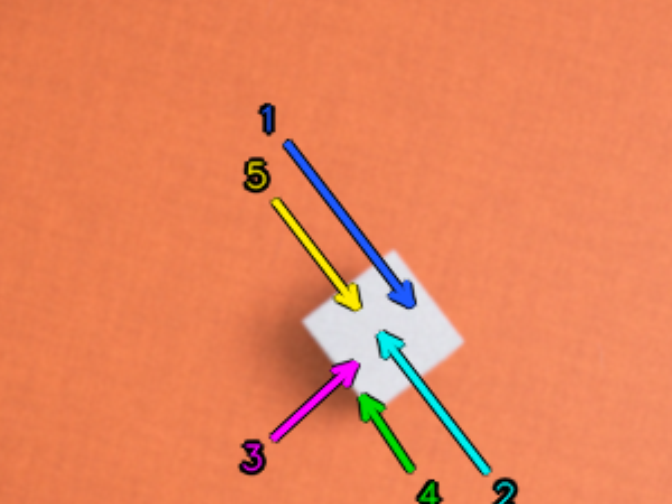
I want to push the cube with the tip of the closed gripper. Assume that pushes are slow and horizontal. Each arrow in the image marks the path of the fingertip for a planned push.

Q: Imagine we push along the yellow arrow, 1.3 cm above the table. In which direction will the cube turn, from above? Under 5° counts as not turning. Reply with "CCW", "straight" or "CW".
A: straight
